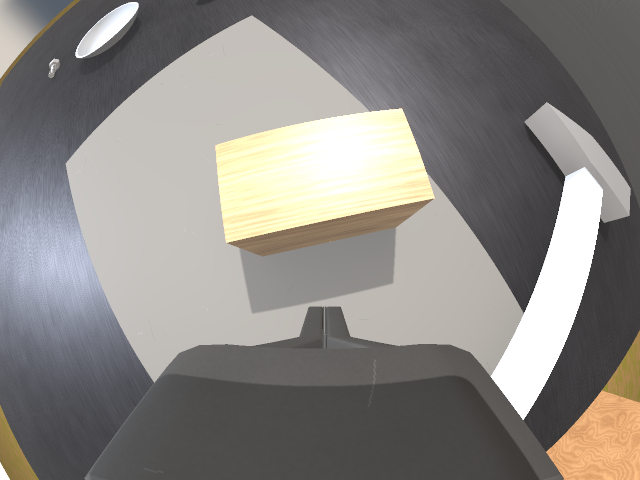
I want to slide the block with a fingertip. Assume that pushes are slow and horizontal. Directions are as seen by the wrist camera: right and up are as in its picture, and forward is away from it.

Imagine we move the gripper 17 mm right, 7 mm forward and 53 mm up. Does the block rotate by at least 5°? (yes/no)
yes

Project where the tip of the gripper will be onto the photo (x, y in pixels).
(363, 196)

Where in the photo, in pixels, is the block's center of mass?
(321, 191)
